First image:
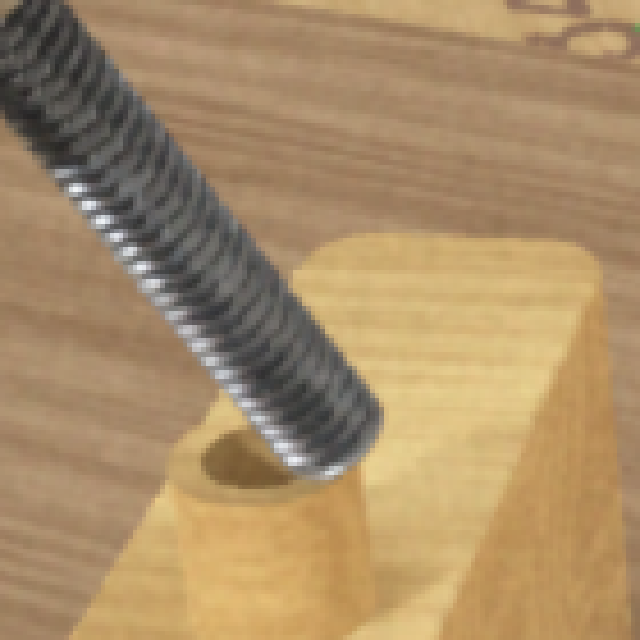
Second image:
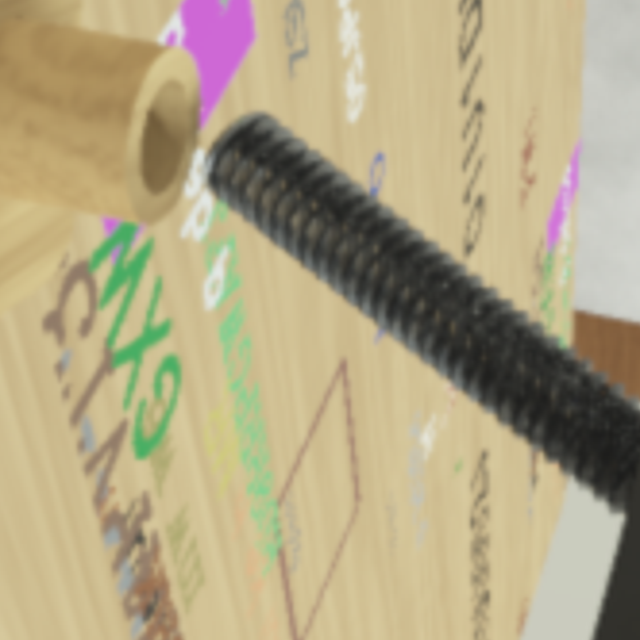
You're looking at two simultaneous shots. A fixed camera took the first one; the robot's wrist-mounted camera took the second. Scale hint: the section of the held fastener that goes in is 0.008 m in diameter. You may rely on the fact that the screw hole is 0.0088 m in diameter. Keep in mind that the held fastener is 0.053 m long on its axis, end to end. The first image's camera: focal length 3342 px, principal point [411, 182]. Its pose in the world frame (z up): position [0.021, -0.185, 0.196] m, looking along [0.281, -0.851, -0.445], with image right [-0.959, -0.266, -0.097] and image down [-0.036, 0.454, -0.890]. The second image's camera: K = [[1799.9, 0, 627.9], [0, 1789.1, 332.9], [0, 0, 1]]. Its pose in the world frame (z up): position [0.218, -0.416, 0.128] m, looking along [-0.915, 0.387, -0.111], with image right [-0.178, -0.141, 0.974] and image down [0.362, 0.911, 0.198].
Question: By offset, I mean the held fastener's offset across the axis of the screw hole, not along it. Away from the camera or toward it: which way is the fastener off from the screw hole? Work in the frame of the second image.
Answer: away
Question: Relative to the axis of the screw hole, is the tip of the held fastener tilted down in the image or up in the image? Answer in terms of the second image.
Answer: Up
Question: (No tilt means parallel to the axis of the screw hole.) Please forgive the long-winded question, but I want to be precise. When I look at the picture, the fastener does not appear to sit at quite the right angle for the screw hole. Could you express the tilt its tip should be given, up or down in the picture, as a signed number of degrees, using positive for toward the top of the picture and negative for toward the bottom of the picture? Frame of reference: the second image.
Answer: -24°
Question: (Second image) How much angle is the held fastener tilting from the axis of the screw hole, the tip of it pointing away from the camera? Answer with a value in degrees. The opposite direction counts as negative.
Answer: 13
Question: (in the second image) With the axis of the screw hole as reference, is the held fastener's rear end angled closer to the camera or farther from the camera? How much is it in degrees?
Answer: 13 degrees closer
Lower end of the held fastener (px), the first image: [337, 439]
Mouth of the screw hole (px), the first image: [263, 455]
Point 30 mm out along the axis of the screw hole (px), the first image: [210, 66]
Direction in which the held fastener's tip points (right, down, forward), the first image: [0.48, 0.66, 0.58]
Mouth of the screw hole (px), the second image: [165, 136]
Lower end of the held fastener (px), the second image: [236, 150]
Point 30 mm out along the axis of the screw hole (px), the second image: [557, 213]
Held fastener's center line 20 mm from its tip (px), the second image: [424, 298]
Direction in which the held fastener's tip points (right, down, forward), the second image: [-0.76, -0.58, 0.27]
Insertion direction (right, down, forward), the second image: [-0.97, -0.20, 0.11]
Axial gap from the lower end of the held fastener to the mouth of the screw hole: 3 mm
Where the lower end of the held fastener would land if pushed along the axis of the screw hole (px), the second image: [198, 142]
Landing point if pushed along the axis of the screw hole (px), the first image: [342, 477]
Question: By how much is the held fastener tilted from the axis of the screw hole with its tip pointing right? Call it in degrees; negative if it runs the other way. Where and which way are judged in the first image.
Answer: 25
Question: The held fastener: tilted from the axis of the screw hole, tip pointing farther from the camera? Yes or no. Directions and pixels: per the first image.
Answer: Yes
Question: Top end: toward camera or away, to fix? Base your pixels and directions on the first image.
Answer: away
